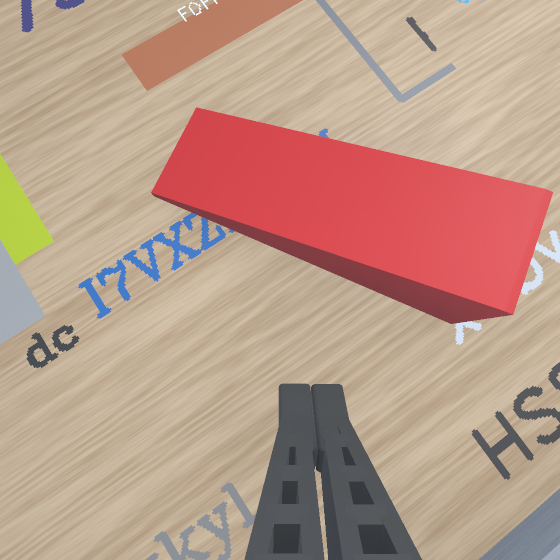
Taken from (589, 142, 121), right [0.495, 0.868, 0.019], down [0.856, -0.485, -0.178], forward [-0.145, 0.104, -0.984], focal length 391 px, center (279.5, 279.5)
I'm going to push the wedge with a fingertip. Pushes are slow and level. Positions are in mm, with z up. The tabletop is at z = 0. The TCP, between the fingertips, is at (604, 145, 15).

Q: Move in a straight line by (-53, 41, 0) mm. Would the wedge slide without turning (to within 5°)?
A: No.

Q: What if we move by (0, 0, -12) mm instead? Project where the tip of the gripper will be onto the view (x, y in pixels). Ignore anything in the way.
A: (306, 390)

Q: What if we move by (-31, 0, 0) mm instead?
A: (251, 291)

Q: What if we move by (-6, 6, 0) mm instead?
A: (317, 364)

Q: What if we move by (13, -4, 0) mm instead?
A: (323, 448)

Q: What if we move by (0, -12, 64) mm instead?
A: (270, 527)
